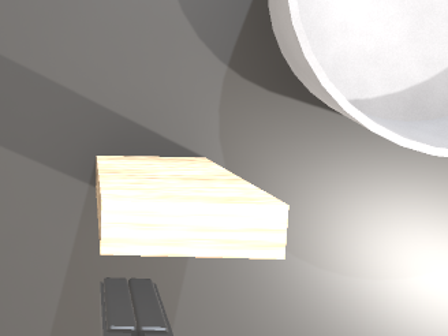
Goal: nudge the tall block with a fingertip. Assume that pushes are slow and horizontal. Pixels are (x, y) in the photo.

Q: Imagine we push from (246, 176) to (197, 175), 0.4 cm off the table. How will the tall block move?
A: It slides along with almost no turn.
